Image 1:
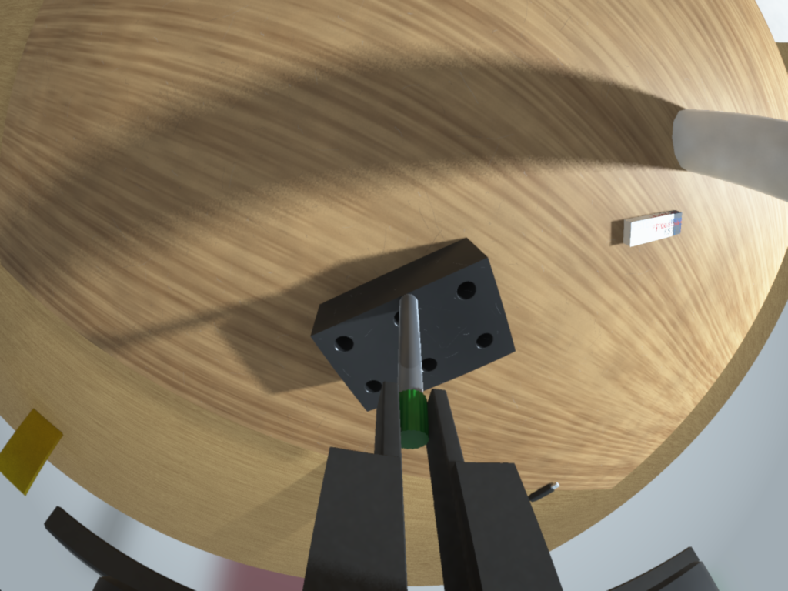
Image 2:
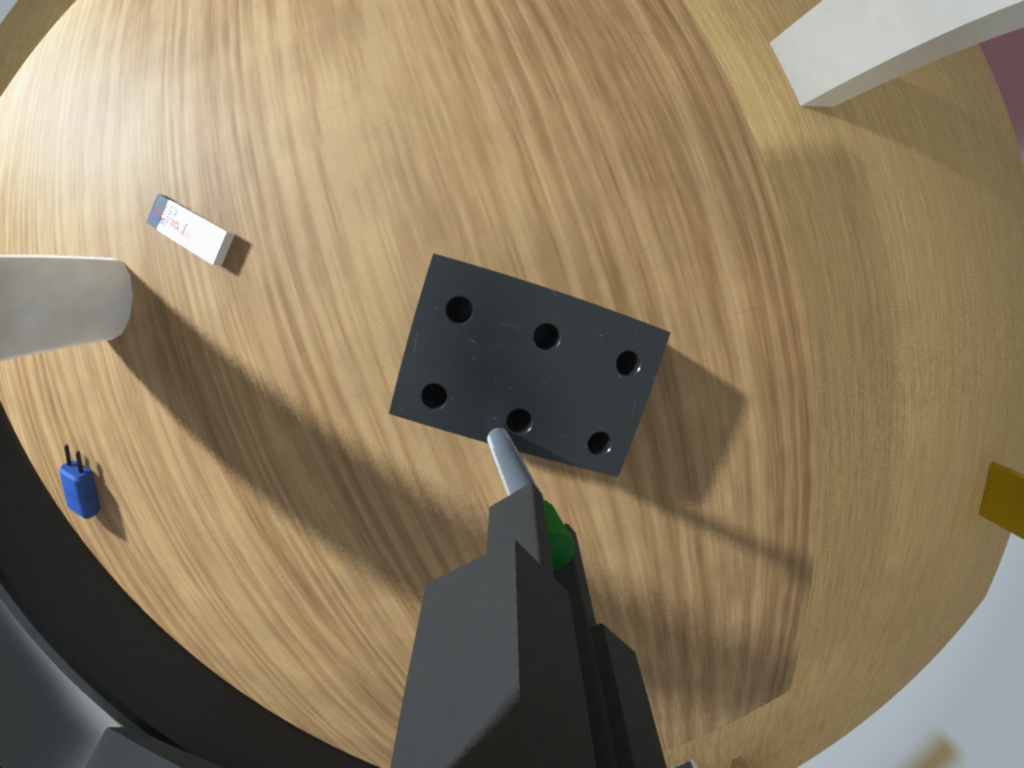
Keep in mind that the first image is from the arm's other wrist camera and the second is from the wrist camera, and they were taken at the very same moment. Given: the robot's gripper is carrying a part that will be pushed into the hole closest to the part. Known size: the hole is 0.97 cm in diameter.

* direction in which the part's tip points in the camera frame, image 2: [-0.18, -0.19, 0.96]
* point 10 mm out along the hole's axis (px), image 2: x=521, y=429
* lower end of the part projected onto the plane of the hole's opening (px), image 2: x=498, y=436

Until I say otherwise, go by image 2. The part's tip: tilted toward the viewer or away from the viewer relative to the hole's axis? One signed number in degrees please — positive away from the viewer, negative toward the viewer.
-2

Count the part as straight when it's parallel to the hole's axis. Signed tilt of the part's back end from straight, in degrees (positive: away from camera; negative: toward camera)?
+2°
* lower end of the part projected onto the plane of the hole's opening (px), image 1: x=408, y=300
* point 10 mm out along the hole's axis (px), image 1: x=406, y=329
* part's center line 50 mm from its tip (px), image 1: x=410, y=379

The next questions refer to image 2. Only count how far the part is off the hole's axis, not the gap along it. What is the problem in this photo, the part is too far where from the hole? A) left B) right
A
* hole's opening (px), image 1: x=403, y=318
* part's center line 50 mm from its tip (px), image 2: x=526, y=500

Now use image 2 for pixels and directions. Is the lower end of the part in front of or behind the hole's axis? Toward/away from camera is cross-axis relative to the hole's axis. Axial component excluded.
behind

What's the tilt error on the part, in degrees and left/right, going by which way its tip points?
7° left
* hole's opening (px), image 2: x=519, y=421
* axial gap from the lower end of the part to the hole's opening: 0.6 mm
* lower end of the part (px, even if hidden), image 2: x=498, y=437
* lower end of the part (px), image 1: x=408, y=300
